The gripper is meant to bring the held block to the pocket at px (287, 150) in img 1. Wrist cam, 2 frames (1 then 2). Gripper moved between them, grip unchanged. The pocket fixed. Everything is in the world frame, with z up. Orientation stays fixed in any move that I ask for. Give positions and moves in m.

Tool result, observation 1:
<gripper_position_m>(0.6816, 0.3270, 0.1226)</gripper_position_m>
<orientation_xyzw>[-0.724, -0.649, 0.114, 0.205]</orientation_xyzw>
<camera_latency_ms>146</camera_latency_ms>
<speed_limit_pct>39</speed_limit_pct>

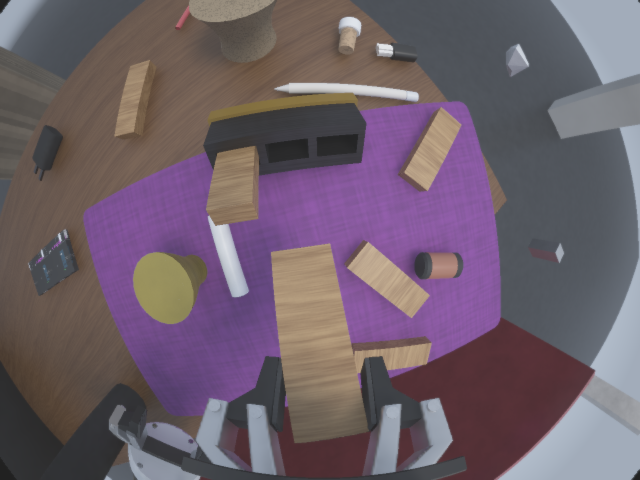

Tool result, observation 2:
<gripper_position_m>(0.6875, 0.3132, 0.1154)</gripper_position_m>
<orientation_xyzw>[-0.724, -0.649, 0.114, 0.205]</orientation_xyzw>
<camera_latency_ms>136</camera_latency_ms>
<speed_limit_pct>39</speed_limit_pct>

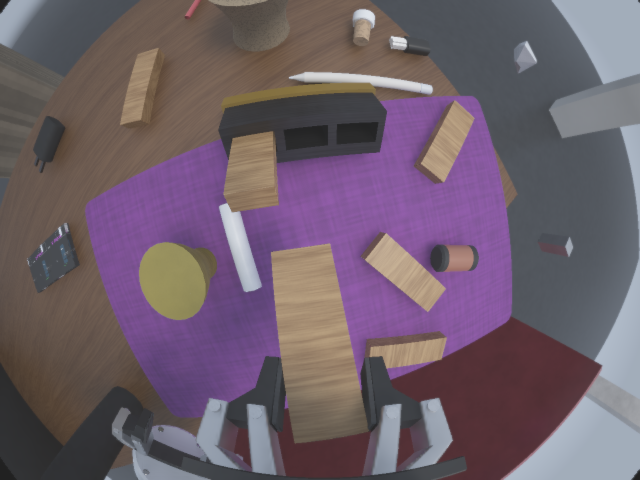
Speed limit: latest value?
39%
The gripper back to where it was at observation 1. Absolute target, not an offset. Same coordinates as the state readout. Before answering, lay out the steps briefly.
Now at (0.6875, 0.3132, 0.1154)
Move by (-0.0059, 0.0138, 0.0072)
x: 0.6875 - 0.0059 = 0.6816
y: 0.3132 + 0.0138 = 0.3270
z: 0.1154 + 0.0072 = 0.1226
Final answer: (0.6816, 0.3270, 0.1226)
